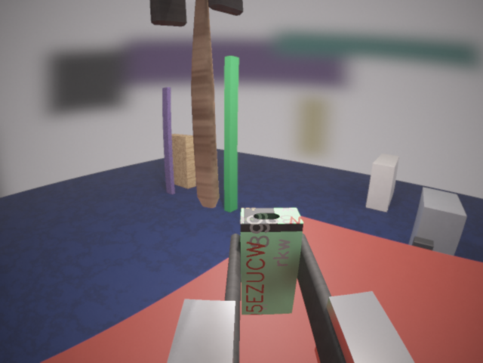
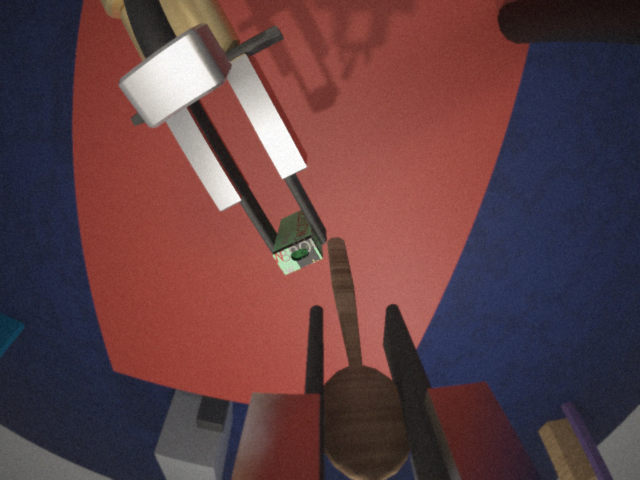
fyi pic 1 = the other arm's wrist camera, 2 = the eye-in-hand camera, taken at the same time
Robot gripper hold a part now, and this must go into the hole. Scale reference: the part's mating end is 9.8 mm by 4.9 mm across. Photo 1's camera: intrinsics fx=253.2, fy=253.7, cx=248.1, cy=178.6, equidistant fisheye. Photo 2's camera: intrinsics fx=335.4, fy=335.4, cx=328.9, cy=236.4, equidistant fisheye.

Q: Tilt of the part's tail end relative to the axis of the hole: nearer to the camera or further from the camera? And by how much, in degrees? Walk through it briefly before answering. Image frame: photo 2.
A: If it were straight, the part would be seen about 27° from end-on
It's seen about 27° from end-on
Its tail end leans 27 - 27 = 0°
So: 0°
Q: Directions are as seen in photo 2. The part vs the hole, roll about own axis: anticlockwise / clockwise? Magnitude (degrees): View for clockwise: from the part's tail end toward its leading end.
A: Clockwise, 26°
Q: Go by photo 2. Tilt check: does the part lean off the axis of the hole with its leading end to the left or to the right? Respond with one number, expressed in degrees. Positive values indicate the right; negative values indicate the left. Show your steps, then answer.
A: Leading end at (335, 239)
50 mm back along its center line: (343, 291)
If it were straight, that would be at (341, 292)
The difference has a component of 2.5 px to the right
At about 2.31 px/mm, that's 2.5 / 2.31 = 1.1 mm
Its tail end leans asin(1.1 / 50) = 1° that way, so its leading end points to the left
So: -1
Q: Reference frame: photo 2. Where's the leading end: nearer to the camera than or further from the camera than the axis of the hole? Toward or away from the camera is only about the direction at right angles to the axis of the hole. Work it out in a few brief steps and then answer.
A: Photo 2: leading end at (335, 239), hole at (299, 254)
Photo 1: leading end at (208, 205), hole at (266, 216)
Let g be the gap along the axis, d the offset away from photo 2's camera, and s the offset to the right in photo 2
s ≈ 20.6 mm
In photo 2 it looks -10.2 mm out along the axis: 0.5 g + 0.86 d - 0.09 s = -10.2
In photo 1 it looks 3.2 mm out along the axis: 0.91 g + 0.39 d + 0.15 s = 3.2
Solving: g = 5.7 mm, d = -13.0 mm
So: Nearer
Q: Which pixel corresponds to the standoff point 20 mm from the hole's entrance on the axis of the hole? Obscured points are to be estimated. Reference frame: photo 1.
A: (268, 170)
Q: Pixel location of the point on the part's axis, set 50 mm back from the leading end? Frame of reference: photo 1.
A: (202, 80)
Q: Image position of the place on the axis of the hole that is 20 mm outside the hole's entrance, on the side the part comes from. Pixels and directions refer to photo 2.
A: (298, 273)
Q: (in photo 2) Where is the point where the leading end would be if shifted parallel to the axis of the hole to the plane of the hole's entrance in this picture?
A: (334, 235)
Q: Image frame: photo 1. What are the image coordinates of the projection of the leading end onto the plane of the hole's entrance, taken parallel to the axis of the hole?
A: (209, 218)
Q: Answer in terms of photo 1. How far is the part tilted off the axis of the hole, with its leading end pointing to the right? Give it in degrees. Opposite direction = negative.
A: 1
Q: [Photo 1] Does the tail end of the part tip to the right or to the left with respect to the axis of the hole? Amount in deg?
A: Left, 1°
